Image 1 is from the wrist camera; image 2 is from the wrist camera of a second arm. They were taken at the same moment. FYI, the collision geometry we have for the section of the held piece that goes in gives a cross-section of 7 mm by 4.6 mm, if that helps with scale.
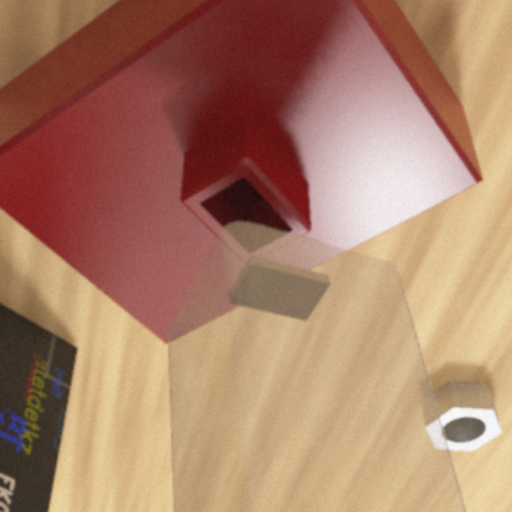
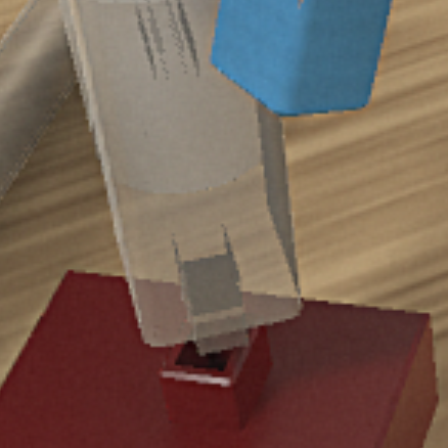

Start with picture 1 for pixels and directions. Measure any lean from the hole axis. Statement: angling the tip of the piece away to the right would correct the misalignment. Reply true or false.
true
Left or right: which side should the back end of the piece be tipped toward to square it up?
Left
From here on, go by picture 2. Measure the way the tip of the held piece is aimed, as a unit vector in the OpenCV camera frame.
[-0.02, 0.64, 0.77]
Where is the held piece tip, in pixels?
(216, 324)
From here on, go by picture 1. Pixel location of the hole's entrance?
(246, 217)
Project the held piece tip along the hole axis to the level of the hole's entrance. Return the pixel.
(272, 219)
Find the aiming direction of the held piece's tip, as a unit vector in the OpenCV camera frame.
[-0.12, -0.74, 0.66]
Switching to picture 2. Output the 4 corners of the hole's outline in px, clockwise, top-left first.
(199, 312), (248, 318), (223, 371), (173, 364)
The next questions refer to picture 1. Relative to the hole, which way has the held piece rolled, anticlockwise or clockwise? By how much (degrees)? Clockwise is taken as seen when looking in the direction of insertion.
Anticlockwise, 30°
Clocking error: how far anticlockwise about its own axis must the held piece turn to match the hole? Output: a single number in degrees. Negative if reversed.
-30
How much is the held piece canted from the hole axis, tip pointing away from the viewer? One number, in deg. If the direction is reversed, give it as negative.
0
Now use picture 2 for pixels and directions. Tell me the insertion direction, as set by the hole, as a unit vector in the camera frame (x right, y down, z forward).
[0.04, 0.70, 0.72]
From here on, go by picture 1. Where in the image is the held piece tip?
(273, 249)
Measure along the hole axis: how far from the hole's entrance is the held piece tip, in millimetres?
3.9 mm
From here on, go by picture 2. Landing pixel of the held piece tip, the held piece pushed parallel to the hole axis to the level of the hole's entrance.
(222, 354)
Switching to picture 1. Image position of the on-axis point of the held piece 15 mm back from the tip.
(294, 387)
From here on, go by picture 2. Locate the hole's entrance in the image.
(211, 341)
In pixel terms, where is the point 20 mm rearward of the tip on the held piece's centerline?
(191, 160)
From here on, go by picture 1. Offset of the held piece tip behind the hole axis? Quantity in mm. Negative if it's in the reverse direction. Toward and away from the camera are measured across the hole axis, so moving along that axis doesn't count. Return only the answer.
0.3
